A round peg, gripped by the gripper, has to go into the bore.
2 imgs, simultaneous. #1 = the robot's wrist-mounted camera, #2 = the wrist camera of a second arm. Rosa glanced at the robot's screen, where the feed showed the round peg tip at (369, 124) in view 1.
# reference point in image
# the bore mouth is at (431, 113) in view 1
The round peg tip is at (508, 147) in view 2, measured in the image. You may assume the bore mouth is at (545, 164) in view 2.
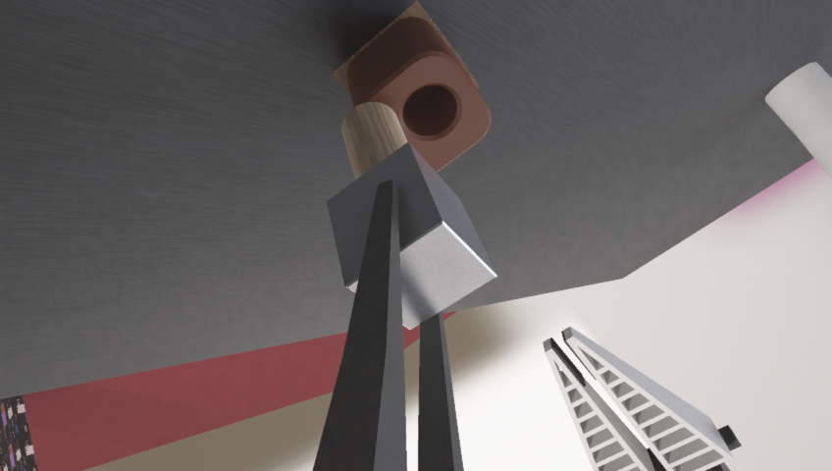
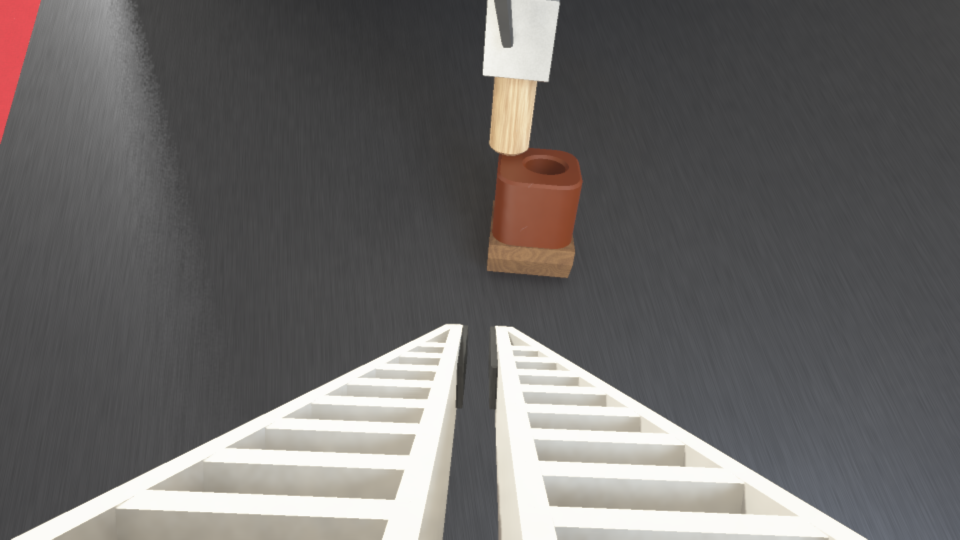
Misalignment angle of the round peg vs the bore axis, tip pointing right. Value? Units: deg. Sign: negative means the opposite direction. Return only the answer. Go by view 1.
-2
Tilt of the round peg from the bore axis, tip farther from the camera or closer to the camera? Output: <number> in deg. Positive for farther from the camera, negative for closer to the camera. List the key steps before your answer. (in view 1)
Tip at (369, 124)
50 mm back along its center line: (399, 209)
If it were straight, that would be at (391, 203)
The difference has a component of 8.5 px farther from the camera
At about 2.45 px/mm, that's 8.5 / 2.45 = 3.5 mm
Its back end leans asin(3.5 / 50) = 4° that way, so its tip points closer to the camera
So: -4
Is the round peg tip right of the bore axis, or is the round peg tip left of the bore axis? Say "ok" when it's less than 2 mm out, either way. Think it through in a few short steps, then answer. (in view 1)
Tip at (369, 124), bore at (431, 113)
Gap along the axis ≈ 1.9 mm
Pushed straight in, it lands at (368, 122)
Its miss has a component of 61.6 px left
Scale that way ≈ 2.57 px/mm
Offset = 61.6 / 2.57 = 24.0 mm
So: left
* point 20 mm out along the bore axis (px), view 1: (443, 139)
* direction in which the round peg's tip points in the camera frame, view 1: [-0.25, -0.69, 0.68]
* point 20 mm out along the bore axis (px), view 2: (550, 129)
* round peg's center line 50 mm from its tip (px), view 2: (518, 57)
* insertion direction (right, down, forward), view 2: [-0.06, 0.81, 0.58]
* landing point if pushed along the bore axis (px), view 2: (508, 150)
